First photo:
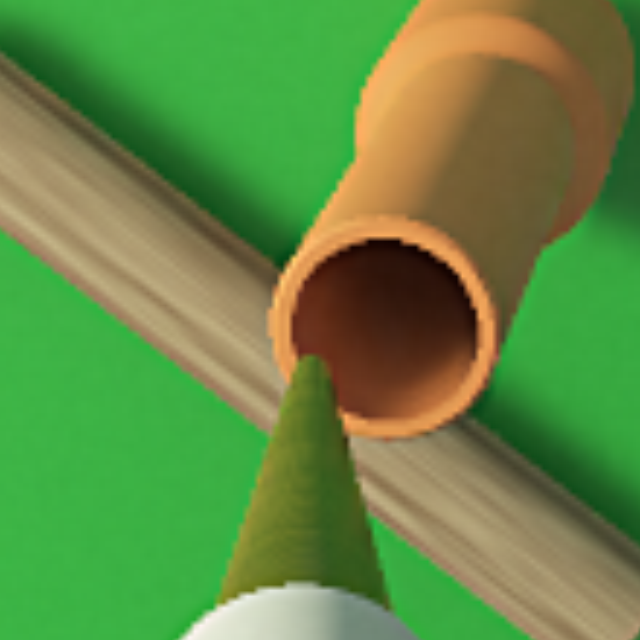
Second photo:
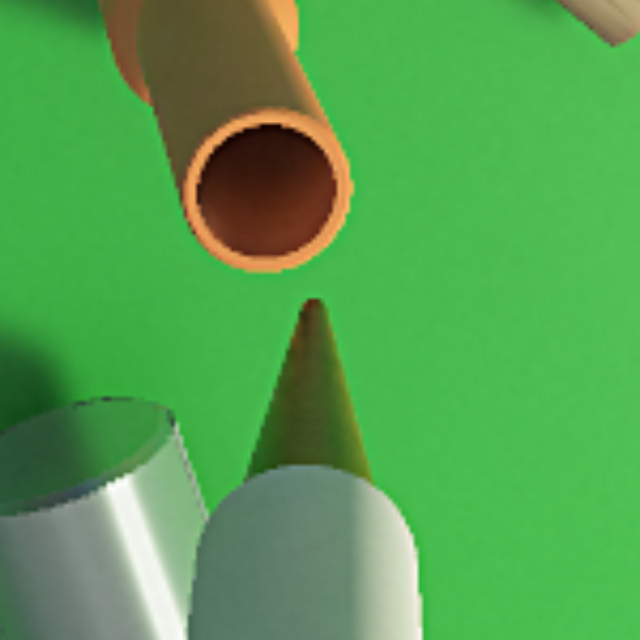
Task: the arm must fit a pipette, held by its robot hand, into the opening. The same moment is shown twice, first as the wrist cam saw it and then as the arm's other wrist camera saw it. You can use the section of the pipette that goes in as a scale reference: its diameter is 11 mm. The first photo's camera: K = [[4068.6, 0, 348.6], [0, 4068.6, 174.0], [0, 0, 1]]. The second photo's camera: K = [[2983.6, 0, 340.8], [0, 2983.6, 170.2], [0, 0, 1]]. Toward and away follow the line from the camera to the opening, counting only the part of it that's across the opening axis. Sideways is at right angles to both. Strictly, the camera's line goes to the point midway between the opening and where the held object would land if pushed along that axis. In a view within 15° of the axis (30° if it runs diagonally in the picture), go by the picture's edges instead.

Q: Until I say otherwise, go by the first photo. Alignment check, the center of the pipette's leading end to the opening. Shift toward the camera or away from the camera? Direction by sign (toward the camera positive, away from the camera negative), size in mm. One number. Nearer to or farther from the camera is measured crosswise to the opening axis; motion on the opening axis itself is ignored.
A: -2.3

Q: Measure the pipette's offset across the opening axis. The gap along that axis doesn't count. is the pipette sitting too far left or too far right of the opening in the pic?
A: too far left

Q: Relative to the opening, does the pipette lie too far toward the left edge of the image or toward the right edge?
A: It lies too far toward the left edge.
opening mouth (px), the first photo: (384, 330)
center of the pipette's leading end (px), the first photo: (311, 373)
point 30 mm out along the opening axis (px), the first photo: (316, 466)
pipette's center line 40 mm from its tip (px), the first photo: (304, 614)
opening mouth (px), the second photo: (266, 191)
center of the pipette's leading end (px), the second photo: (313, 310)
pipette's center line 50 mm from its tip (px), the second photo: (306, 542)
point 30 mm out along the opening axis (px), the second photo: (310, 305)
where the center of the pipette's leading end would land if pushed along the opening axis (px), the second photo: (281, 227)
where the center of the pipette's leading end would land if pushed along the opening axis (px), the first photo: (362, 281)
